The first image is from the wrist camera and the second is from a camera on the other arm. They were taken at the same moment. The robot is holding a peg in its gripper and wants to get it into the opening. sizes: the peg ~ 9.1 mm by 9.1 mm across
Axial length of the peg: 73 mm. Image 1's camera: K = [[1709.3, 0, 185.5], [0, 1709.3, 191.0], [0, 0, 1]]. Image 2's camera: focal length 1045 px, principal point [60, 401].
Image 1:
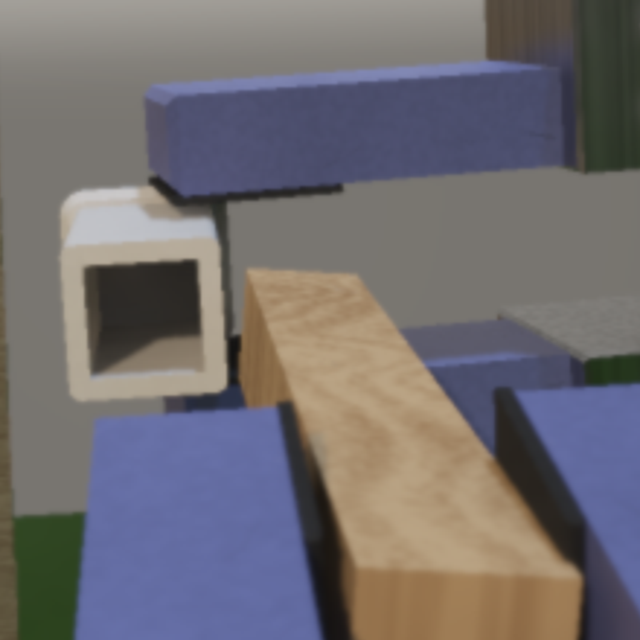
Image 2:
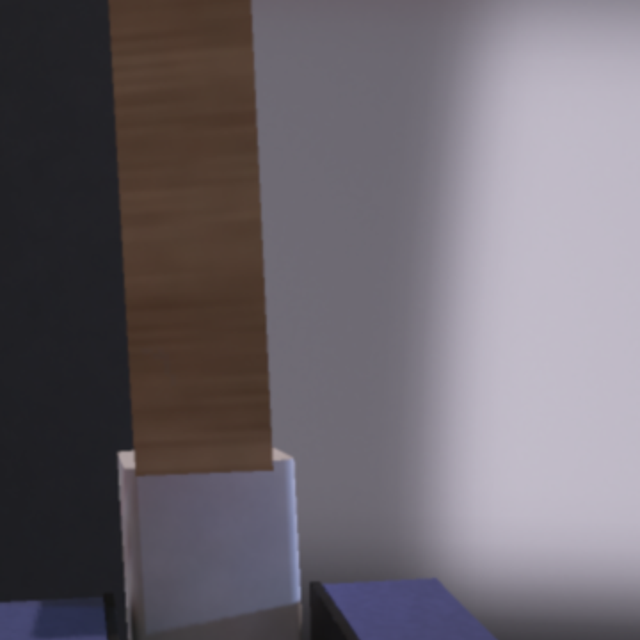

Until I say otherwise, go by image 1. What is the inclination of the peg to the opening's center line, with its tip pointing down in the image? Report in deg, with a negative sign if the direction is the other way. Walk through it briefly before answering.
Tip at [297, 325]
50 mm back along its center line: [382, 509]
If it were straight, that would be at [367, 511]
The difference has a component of 1.0 px up in the image
At about 17.99 px/mm, that's 1.0 / 17.99 = 0.1 mm
Its rear end leans asin(0.1 / 50) = 0° that way
Answer: 0
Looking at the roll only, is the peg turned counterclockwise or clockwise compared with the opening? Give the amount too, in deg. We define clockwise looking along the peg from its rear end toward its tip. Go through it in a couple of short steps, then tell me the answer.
Across its tip, its midline runs from [242, 322] to [352, 328]
Matched to the opening, that would run from [242, 329] to [352, 322]
So it's rolled about 7° clockwise
Answer: clockwise, 7 degrees
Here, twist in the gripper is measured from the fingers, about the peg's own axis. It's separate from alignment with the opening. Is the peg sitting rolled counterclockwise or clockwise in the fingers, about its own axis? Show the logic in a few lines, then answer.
Across its tip, its midline runs from [242, 322] to [352, 328]
Square in the fingers, that would run from [242, 329] to [352, 322]
So it's rolled about 7° clockwise
Answer: clockwise
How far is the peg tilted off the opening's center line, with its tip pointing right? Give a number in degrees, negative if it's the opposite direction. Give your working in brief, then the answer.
Tip at [297, 325]
50 mm back along its center line: [382, 509]
If it were straight, that would be at [367, 511]
The difference has a component of 14.9 px right
At about 18.52 px/mm, that's 14.9 / 18.52 = 0.8 mm
Its rear end leans asin(0.8 / 50) = 1° that way, so its tip points left
Answer: -1
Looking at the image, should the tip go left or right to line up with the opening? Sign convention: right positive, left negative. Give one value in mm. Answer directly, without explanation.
-12.7
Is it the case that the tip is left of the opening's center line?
no
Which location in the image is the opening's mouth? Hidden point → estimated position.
[144, 319]
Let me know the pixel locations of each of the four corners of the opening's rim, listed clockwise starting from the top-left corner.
[82, 265], [198, 258], [205, 372], [90, 379]
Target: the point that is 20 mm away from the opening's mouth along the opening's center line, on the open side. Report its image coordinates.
[140, 374]
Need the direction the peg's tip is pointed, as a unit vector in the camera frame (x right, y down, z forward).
[-0.03, -0.12, 0.99]
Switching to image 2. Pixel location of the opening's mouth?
[199, 455]
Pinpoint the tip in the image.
[203, 464]
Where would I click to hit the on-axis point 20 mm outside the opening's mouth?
[186, 213]
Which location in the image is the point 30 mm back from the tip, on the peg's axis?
[181, 33]
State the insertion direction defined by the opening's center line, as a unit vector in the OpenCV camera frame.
[0.06, 1.00, 0.05]
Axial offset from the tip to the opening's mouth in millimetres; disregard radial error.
0.8 mm
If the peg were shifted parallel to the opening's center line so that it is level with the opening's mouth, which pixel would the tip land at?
[204, 474]
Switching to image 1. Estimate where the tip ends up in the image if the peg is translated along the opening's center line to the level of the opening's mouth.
[296, 324]
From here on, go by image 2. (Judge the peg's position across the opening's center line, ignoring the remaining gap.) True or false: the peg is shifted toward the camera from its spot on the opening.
True
